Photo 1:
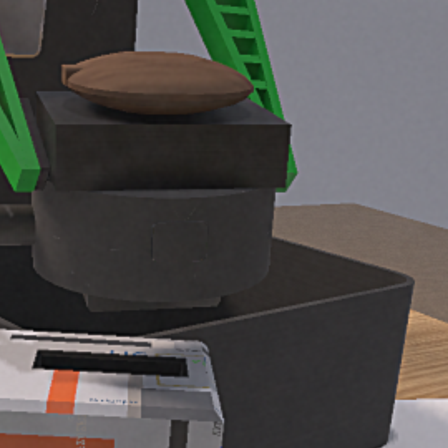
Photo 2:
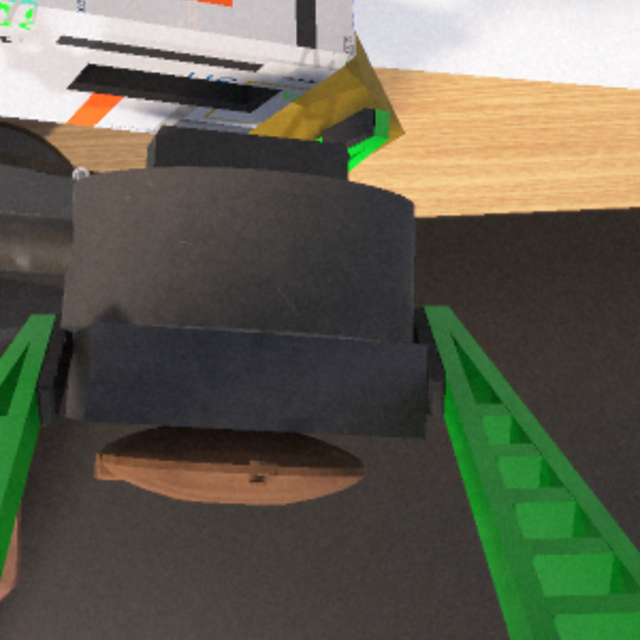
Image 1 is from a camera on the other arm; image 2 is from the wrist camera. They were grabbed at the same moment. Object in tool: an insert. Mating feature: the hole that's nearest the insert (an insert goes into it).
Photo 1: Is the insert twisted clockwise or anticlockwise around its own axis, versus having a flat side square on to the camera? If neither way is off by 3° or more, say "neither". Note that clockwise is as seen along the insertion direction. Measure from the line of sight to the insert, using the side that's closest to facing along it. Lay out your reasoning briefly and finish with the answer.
Across its tip, its midline runs from [87, 304] to [211, 298]
Square to the camera, that would run from [87, 299] to [213, 304]
So it's rolled about 13° anticlockwise
=> anticlockwise
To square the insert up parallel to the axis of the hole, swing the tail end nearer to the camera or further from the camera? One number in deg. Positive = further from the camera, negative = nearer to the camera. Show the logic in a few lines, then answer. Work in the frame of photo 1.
If it were straight, the insert would be seen about 74° from end-on
It's seen about 68° from end-on
Its tail end leans 74 - 68 = 6° nearer to the camera, so its tip points further from the camera
=> 6
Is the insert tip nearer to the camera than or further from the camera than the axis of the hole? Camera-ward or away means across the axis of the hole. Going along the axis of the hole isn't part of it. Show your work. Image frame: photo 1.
Photo 1: tip at [150, 301], hole at [111, 363]
Photo 2: tip at [248, 140], hole at [174, 89]
Let g be the gap along the axis, d the offset away from photo 1's camera, and s the offset to the right in photo 1
s ≈ 7.2 mm
In photo 1 it looks 13.3 mm out along the axis: 0.94 g + 0.34 d - 0.01 s = 13.3
In photo 2 it looks 7.3 mm out along the axis: 0.94 g - 0.32 d + 0.12 s = 7.3
Solving: g = 10.4 mm, d = 10.5 mm
=> further
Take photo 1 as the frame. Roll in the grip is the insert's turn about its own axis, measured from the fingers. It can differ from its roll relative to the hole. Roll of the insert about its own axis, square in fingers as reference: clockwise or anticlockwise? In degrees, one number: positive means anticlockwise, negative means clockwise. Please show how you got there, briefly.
Across its tip, its midline runs from [87, 304] to [211, 298]
Square in the fingers, that would run from [91, 309] to [206, 294]
So it's rolled about 12° clockwise
=> -12
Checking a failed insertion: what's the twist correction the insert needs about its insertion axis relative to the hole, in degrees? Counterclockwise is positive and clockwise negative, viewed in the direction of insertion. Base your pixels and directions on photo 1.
-11°
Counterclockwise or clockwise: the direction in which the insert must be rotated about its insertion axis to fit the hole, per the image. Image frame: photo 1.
clockwise
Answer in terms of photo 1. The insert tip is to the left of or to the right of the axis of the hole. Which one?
right
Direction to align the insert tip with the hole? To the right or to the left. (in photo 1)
left
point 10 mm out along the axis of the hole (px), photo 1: [114, 315]
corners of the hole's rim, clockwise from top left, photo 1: [41, 350], [181, 359], [183, 375], [37, 367]
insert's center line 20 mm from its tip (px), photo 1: [153, 208]
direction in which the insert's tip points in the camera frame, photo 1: [-0.05, 0.90, 0.42]
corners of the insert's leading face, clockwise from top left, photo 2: [161, 124], [344, 143], [327, 155], [153, 137]
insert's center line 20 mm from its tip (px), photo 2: [240, 279]
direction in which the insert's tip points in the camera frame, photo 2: [0.05, -0.97, 0.24]
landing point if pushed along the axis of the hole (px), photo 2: [246, 73]
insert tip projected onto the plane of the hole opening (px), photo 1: [147, 348]
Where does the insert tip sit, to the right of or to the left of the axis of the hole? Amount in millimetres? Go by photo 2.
10.8 mm right
